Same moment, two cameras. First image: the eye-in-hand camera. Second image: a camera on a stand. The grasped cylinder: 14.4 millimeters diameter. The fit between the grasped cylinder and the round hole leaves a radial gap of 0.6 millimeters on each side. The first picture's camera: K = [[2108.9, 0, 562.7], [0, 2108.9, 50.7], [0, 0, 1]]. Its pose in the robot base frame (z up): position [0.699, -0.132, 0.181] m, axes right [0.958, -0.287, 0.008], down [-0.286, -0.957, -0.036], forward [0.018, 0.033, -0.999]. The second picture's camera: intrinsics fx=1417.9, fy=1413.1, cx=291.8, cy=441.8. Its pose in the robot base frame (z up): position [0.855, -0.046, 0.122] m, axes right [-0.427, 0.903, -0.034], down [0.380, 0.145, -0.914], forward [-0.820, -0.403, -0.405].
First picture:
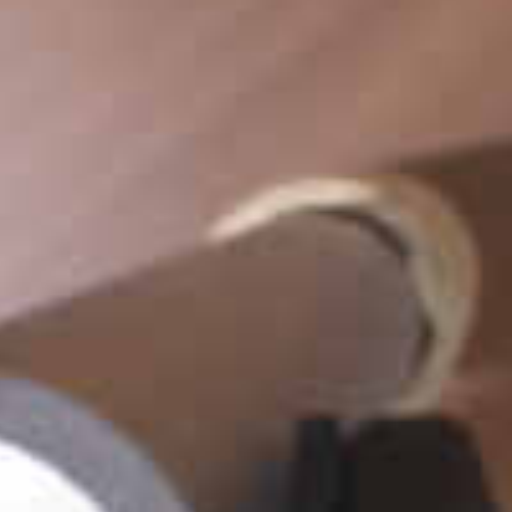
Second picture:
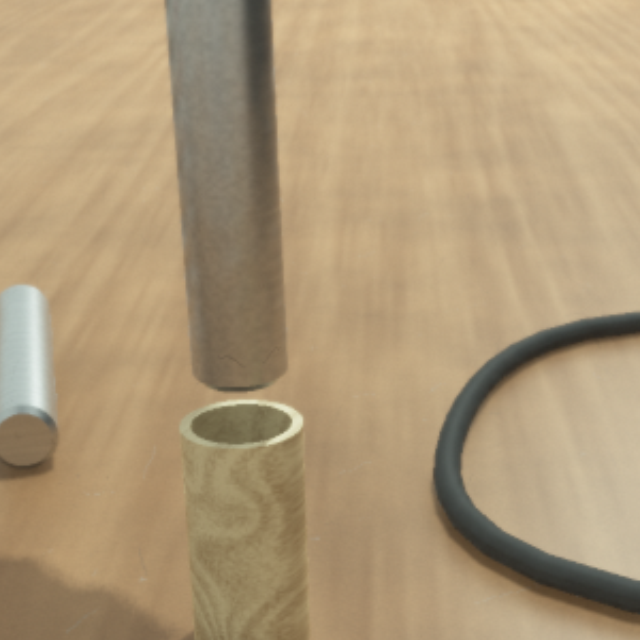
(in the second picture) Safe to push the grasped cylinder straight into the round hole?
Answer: Yes. It's lined up and straight, so slide it straight in.
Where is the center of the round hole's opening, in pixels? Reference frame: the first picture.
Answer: [322, 318]
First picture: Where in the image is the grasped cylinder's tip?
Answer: [309, 324]
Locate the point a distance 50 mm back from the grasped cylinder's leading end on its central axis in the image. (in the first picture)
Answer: [175, 444]
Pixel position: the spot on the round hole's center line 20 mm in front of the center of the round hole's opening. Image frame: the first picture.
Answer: [285, 349]
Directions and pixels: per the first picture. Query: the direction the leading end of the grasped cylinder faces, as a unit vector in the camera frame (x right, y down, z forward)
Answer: [-0.01, 0.03, 1.00]
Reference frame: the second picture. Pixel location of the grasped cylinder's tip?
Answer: [240, 377]
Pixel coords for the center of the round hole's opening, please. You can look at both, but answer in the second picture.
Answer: [241, 423]
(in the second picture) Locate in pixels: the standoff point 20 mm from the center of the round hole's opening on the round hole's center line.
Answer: [234, 298]
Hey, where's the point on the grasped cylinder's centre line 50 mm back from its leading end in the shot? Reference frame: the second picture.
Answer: [220, 35]
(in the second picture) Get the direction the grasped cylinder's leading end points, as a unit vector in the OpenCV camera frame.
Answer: [0.04, 0.91, 0.41]
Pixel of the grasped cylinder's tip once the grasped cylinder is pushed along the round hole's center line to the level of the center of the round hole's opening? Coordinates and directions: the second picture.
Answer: [243, 423]
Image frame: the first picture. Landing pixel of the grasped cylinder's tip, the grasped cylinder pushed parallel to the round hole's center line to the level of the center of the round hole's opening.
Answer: [321, 313]
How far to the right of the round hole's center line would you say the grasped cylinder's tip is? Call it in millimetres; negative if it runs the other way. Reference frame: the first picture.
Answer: 0
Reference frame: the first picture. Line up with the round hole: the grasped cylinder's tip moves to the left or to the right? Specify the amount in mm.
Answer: 0 mm
